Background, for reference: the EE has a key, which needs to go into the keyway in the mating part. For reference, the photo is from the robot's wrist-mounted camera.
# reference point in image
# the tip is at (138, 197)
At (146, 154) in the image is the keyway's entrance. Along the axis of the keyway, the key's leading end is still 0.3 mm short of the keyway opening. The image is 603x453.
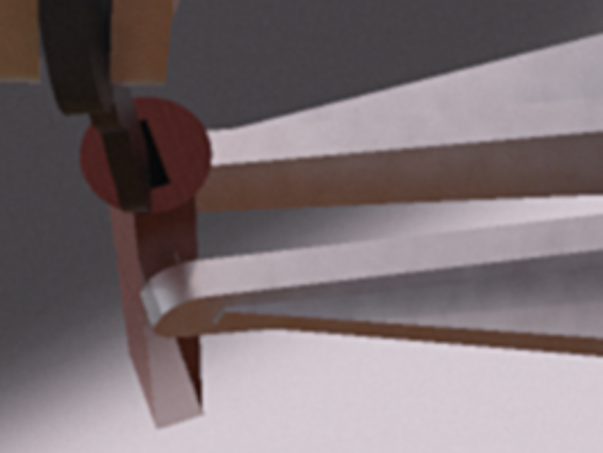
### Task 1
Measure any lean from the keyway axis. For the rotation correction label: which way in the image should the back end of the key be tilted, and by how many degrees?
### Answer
Right, 5°
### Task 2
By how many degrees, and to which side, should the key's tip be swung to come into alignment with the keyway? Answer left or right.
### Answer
5 degrees, left
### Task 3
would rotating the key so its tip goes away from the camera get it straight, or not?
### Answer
no
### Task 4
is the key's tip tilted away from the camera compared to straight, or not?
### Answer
yes
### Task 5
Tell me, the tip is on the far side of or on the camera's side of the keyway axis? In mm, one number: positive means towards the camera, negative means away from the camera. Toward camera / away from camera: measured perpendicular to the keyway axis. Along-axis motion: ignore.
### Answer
5.2
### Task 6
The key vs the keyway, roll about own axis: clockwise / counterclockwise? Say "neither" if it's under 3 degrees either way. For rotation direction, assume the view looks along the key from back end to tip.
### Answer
Clockwise
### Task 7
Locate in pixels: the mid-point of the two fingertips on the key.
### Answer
(75, 59)
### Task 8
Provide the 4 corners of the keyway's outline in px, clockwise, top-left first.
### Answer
(121, 126), (146, 118), (171, 183), (145, 191)
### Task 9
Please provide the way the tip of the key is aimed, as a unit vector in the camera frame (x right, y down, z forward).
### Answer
[0.08, 0.24, 0.97]
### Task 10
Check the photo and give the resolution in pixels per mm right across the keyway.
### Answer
9.4
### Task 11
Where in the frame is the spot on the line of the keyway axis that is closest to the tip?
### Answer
(145, 153)
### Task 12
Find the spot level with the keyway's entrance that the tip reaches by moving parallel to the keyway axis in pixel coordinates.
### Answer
(139, 199)
